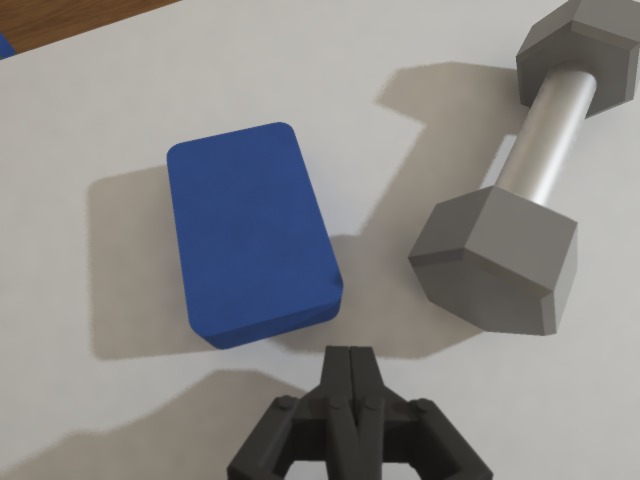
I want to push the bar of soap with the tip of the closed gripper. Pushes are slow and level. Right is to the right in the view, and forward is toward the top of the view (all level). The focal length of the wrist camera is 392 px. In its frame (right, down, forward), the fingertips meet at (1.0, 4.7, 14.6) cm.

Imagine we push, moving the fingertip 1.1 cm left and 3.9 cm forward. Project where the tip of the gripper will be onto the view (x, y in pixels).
(318, 268)

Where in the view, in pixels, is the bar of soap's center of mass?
(252, 229)

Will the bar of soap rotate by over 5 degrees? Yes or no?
Yes

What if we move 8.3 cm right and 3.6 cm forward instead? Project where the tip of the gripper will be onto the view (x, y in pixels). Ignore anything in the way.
(546, 274)

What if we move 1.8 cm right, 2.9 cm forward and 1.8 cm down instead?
(384, 303)

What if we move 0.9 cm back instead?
(349, 392)
